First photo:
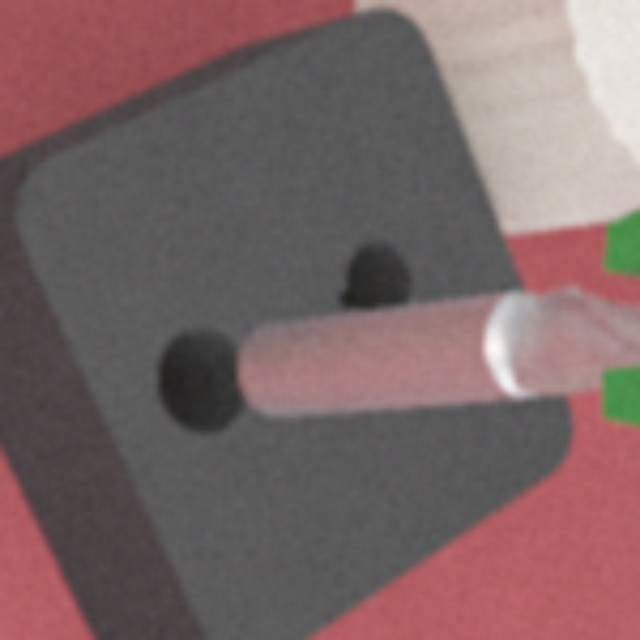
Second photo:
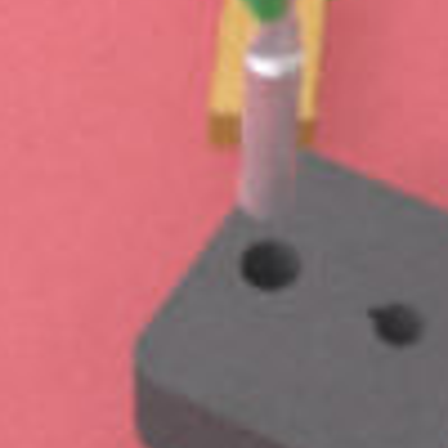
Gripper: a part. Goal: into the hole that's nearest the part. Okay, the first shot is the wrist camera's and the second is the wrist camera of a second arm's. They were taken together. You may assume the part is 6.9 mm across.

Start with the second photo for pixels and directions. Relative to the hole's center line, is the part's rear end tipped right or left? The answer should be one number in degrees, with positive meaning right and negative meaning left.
1
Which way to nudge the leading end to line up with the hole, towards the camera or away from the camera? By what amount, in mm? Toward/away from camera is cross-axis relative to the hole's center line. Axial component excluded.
towards, 1.4 mm
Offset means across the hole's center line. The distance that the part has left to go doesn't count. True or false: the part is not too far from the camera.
False
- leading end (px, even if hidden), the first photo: (271, 370)
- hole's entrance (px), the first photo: (203, 381)
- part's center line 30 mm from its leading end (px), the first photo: (539, 343)
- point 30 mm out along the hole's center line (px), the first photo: (441, 358)
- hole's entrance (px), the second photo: (270, 265)
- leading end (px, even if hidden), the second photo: (266, 201)
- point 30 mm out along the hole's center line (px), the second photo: (276, 119)
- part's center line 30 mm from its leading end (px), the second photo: (274, 46)
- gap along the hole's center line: 11.9 mm
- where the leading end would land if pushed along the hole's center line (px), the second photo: (264, 256)
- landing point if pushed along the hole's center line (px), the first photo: (184, 379)
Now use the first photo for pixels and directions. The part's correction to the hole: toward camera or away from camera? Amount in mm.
Away from camera, 1.6 mm.
